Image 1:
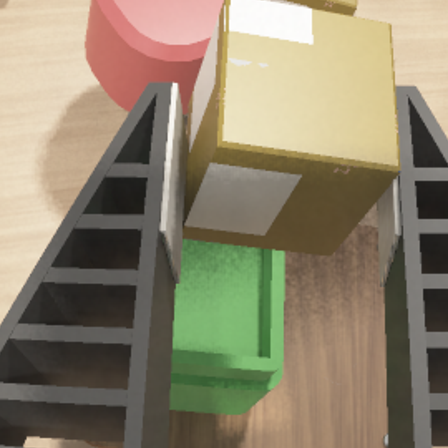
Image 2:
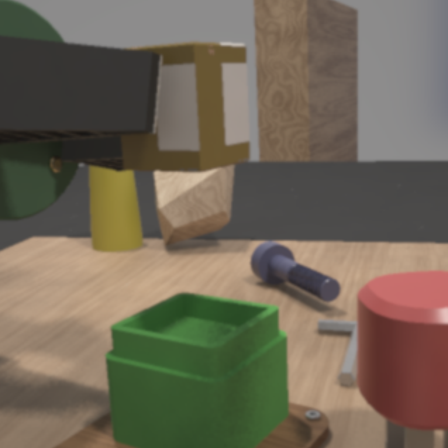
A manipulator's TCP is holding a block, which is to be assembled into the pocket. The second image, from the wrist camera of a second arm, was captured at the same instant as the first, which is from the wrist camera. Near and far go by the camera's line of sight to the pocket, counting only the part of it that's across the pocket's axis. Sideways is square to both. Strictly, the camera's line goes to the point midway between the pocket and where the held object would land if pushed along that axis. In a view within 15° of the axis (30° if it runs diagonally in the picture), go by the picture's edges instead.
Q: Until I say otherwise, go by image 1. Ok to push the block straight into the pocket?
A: Yes. It's lined up and straight, so slide it straight in.
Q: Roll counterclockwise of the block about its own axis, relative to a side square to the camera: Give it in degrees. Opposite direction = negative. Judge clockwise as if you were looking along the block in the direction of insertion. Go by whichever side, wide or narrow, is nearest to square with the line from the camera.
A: +23
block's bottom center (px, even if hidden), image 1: (257, 179)
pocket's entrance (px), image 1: (198, 279)
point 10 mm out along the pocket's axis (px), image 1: (209, 259)
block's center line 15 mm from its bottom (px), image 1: (284, 129)
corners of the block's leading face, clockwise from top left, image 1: (191, 108), (324, 128), (326, 253), (182, 236)
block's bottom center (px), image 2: (188, 165)
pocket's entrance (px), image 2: (196, 316)
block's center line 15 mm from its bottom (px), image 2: (184, 102)
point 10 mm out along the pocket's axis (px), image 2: (194, 279)
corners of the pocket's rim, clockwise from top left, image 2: (120, 325), (183, 294), (269, 307), (212, 343)
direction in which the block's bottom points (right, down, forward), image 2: [0.05, 0.97, 0.24]
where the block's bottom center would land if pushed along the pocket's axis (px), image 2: (197, 319)
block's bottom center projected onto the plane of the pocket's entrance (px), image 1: (207, 273)
